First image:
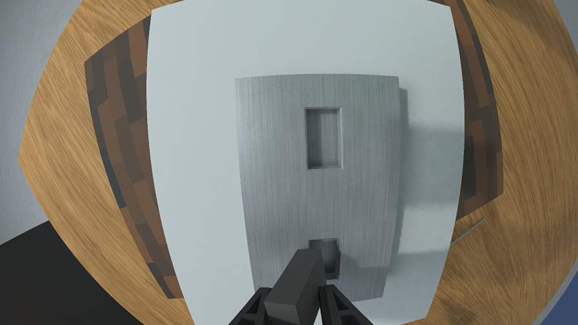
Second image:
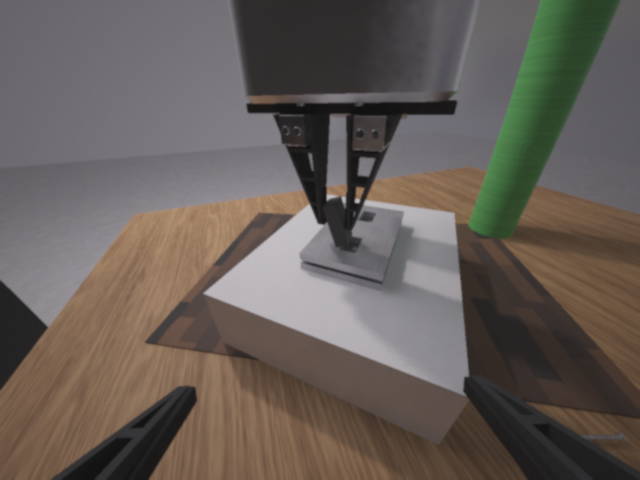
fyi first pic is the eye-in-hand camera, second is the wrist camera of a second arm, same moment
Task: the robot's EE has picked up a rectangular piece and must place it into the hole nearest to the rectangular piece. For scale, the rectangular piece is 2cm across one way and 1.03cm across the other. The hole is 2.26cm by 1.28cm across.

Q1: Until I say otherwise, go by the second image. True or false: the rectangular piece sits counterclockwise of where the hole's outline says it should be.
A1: True.
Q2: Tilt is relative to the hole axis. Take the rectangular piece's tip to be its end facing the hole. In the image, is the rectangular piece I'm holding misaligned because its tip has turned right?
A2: Yes
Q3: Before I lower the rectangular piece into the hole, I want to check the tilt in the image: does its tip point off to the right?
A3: Yes
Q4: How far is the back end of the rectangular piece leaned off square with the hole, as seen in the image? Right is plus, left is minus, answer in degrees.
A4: -18°
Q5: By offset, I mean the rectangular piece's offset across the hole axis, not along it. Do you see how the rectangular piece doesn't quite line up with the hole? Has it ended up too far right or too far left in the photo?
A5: It's ended up too far left.
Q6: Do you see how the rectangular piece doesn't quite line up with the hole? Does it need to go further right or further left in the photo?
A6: It needs to go further right.
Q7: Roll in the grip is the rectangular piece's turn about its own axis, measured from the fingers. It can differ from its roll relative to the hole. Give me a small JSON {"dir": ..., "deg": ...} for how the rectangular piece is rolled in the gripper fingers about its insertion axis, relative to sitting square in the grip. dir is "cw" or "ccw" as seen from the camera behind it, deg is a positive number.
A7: {"dir": "ccw", "deg": 9}
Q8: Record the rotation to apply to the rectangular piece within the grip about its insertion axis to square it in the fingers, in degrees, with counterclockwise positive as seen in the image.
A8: -9°
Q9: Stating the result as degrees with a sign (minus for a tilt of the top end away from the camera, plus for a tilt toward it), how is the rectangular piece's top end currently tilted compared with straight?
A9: -6°
